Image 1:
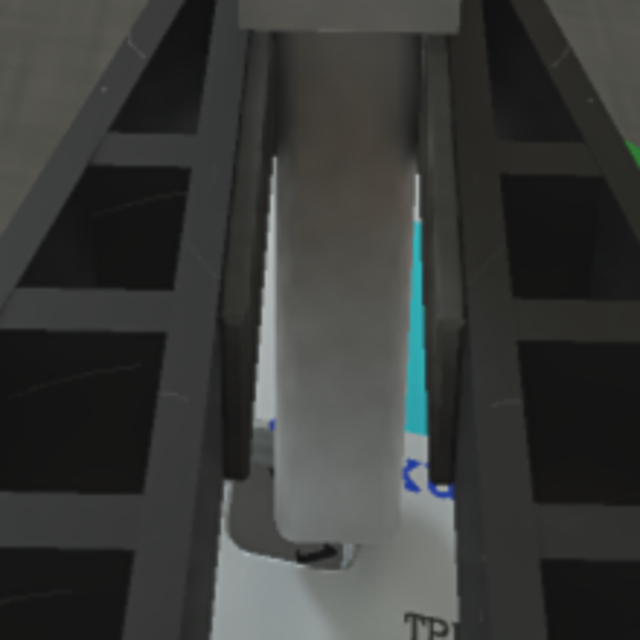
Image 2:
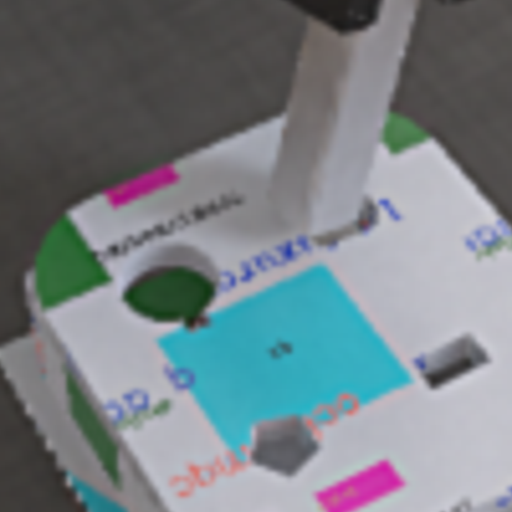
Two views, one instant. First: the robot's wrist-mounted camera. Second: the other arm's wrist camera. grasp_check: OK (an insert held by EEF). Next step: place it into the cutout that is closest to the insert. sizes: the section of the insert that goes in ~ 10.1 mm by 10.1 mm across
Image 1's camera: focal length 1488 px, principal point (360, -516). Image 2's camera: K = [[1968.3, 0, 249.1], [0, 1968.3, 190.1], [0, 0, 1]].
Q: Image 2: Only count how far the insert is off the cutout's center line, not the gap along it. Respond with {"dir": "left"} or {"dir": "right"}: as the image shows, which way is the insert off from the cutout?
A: {"dir": "left"}
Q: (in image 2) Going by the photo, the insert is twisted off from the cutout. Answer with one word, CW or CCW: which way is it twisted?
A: CCW
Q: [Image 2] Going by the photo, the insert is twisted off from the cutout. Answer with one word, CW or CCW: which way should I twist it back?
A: CW
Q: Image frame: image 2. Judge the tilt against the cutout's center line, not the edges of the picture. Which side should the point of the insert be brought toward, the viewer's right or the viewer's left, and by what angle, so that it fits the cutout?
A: The viewer's right, 9.3°
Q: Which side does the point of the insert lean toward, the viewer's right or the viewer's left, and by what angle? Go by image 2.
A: The viewer's left, 9.3°
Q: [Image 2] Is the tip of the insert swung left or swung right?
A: It's swung left.
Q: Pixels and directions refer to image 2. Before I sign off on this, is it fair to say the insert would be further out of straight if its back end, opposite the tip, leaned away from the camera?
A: Yes
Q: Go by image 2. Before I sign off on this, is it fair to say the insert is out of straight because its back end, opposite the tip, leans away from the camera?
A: Yes
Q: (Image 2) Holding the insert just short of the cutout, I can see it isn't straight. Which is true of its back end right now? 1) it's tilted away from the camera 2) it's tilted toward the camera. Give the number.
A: 1
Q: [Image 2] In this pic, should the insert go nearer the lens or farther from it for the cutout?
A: Farther
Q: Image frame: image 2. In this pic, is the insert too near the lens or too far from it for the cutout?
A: Too near
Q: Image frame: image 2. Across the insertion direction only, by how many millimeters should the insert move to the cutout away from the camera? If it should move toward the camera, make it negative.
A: +1.8 mm
